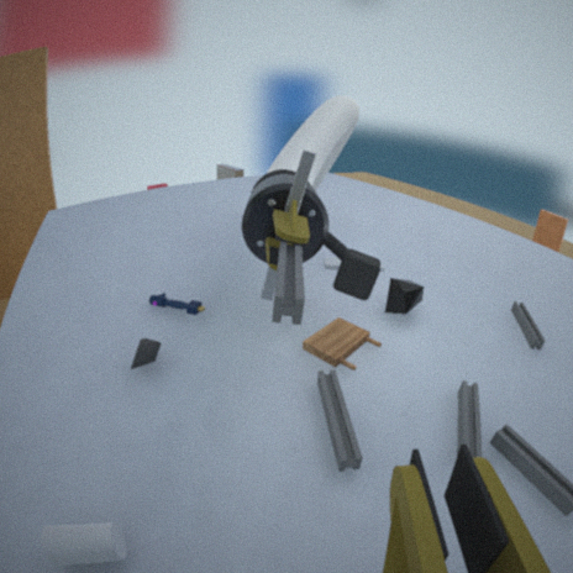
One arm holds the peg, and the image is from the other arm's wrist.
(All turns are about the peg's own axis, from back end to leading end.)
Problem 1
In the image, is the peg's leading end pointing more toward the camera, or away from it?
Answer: Toward
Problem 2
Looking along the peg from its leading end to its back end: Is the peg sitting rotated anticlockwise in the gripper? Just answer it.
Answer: Yes
